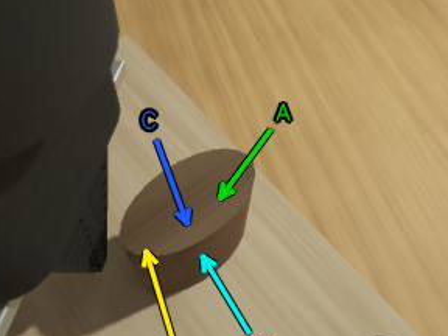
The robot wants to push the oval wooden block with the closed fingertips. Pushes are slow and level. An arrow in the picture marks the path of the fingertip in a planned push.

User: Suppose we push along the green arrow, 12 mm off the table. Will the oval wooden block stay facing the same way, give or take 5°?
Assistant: Yes
